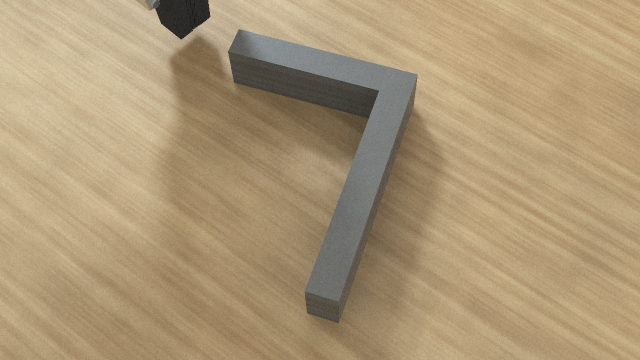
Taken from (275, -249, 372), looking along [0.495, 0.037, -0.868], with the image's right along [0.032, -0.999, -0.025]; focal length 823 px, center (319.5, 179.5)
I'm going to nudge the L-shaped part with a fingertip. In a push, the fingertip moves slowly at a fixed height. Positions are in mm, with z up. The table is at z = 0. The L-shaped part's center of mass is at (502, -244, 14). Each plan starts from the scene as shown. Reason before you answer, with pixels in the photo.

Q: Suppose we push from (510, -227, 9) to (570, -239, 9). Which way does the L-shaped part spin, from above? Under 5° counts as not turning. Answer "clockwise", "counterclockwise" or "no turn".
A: Center of mass: (341, 142)
Path: (308, 133) to (334, 43)
Looking along the push, its line passes 19 mm left of the center of mass.
Pushing on the left turns it clockwise.
Answer: clockwise

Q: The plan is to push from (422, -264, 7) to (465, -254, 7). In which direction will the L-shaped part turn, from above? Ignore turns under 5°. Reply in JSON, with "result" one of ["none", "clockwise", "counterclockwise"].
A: Center of mass: (341, 142)
Path: (378, 293) to (358, 212)
Looking along the push, its line passes 1 mm right of the center of mass.
The fingertip meets that side 60° from head-on, so it slides along it, and the force ends up left of the center of mass.
That turns it clockwise.
Answer: {"result": "clockwise"}

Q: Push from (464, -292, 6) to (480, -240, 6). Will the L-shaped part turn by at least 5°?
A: Center of mass: (341, 142)
Path: (435, 216) to (332, 187)
Looking along the push, its line passes 22 mm left of the center of mass.
Pushing on the left turns it clockwise.
Answer: Yes.

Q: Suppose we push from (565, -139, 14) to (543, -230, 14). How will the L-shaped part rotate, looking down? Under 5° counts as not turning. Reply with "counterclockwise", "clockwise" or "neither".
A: Center of mass: (341, 142)
Path: (154, 43) to (315, 77)
Looking along the push, its line passes 37 mm left of the center of mass.
Pushing on the left turns it clockwise.
Answer: clockwise

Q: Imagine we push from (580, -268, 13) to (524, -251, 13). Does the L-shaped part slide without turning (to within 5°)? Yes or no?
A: Center of mass: (341, 142)
Path: (386, 25) to (354, 107)
The line of the push goes through the center of mass.
That leaves almost no lever to turn it.
Answer: Yes
